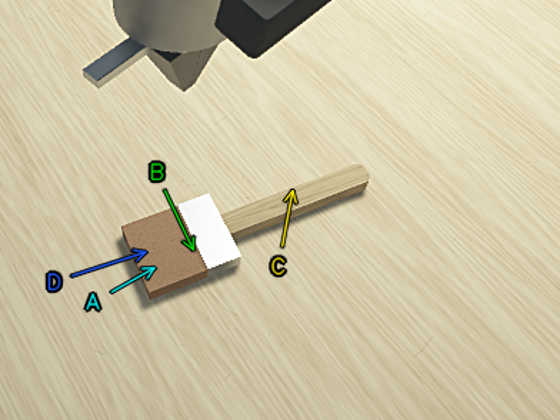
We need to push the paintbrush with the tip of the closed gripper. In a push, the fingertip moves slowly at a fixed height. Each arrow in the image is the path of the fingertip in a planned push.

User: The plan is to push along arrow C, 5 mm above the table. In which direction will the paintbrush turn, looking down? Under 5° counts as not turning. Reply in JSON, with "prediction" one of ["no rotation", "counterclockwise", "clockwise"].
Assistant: {"prediction": "counterclockwise"}
